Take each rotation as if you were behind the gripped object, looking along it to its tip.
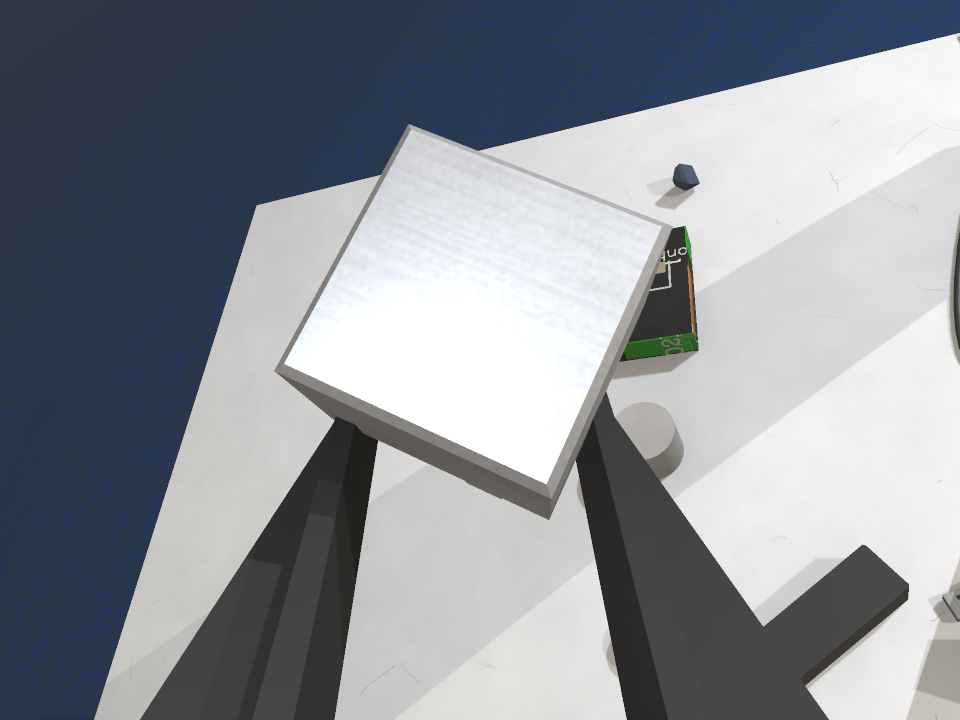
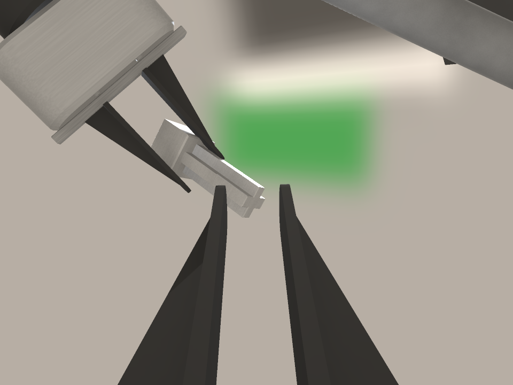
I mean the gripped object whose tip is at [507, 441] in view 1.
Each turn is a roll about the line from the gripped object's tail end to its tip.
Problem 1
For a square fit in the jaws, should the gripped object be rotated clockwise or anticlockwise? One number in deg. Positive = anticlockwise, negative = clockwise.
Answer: 26.5
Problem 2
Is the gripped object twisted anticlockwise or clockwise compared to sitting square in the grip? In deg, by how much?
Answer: Clockwise, 26.5°
